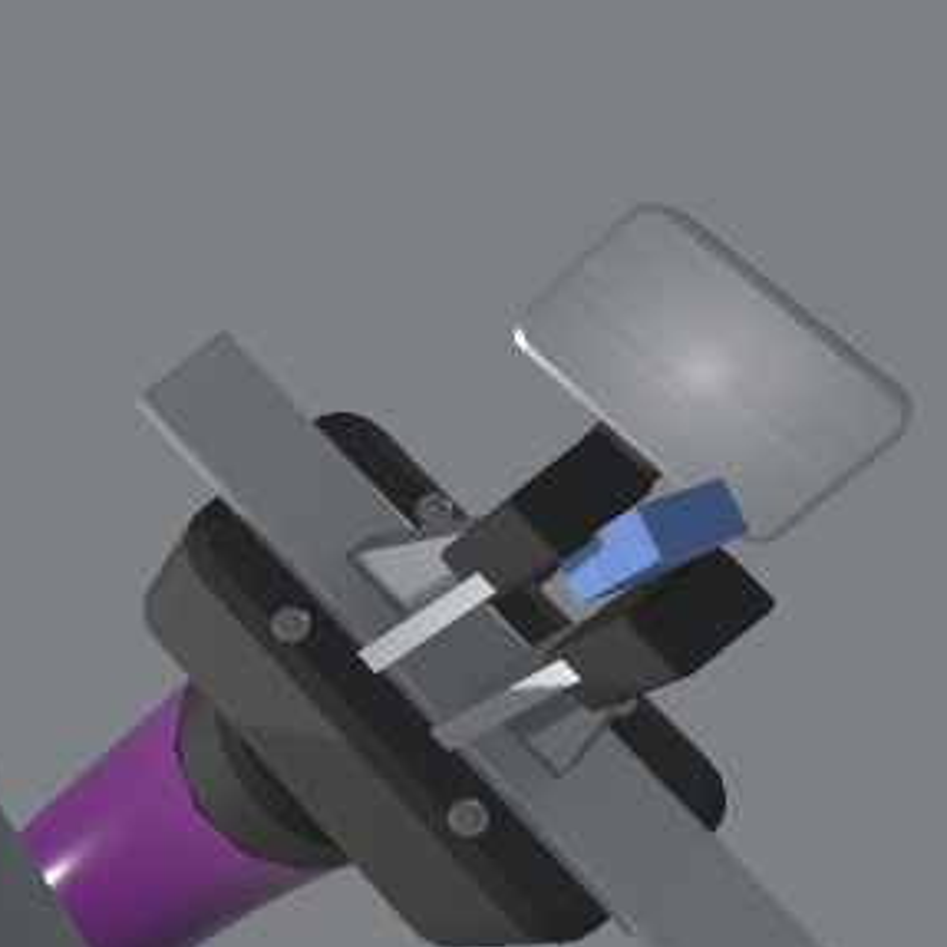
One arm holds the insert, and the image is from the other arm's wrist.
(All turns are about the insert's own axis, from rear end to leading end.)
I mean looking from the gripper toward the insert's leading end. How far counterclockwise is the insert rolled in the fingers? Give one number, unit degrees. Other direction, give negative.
20
